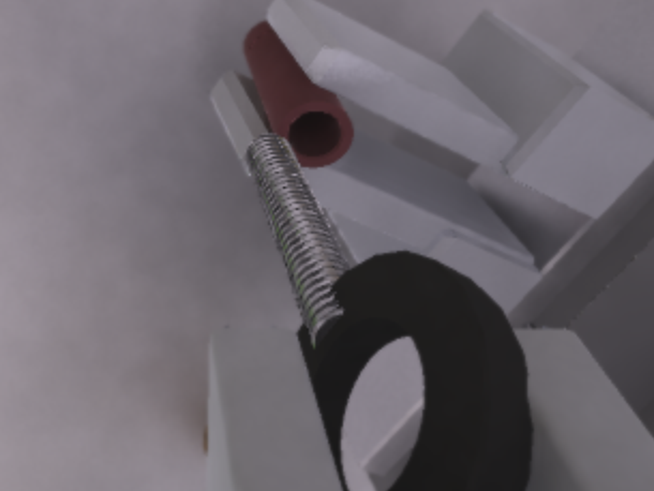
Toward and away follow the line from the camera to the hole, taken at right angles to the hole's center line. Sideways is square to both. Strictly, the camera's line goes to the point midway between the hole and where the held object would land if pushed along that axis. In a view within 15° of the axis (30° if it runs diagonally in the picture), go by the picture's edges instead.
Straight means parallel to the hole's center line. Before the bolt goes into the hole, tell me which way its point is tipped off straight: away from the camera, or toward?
Away
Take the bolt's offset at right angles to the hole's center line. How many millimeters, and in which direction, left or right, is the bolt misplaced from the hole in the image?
6.3 mm, left
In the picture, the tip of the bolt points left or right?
left
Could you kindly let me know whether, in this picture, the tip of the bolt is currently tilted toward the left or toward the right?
The tip is tilted toward the left.
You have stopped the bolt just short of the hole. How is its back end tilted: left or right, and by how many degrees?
Right, 2°
